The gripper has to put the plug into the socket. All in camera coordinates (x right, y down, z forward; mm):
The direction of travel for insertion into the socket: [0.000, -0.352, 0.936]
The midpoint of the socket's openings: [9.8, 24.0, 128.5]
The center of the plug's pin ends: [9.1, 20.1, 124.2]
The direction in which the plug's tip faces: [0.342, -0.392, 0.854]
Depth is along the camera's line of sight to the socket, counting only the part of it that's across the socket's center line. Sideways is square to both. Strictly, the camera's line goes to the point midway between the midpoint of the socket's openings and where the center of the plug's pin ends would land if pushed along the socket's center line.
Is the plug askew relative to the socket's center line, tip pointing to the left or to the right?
Right

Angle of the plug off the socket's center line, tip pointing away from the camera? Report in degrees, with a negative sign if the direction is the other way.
-1

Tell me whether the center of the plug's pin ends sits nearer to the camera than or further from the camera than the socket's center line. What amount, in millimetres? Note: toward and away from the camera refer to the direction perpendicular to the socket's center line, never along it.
Nearer, 5.2 mm
